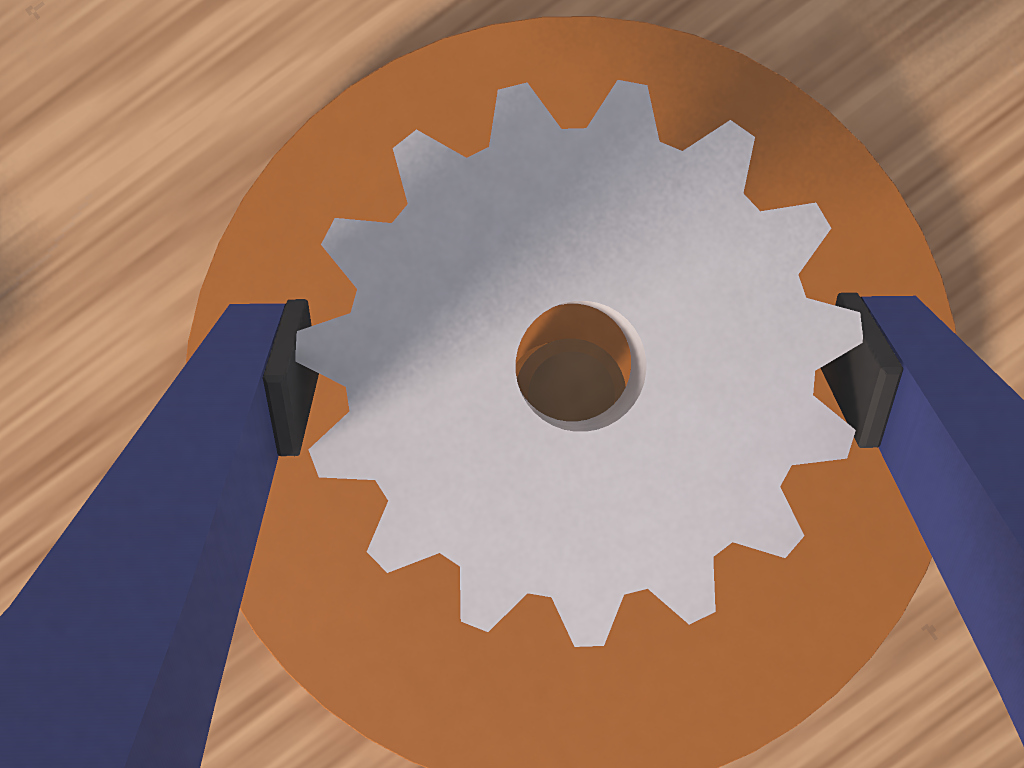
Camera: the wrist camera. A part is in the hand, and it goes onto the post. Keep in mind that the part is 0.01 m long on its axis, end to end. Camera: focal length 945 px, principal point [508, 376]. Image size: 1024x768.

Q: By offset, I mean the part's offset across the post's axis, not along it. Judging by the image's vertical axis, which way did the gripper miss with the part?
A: Up
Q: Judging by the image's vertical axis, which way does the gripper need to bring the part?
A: Down
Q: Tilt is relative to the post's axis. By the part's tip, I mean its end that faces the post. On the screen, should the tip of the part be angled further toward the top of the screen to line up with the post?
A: No
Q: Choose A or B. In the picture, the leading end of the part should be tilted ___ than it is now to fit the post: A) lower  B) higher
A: A
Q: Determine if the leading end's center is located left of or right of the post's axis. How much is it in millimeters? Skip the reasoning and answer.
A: 0 mm
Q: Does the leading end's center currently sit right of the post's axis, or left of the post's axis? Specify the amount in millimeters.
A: 0 mm
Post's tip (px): [571, 394]
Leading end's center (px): [572, 362]
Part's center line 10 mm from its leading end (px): [580, 366]
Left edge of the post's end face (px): [528, 394]
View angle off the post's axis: 5.2°
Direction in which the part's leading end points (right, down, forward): [-0.02, -0.05, 1.00]
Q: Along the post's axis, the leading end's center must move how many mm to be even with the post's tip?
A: Unclear from nearly end-on: about 0 to 5 mm. A look from the side would help.
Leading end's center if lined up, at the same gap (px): [573, 395]
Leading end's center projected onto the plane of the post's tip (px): [570, 362]
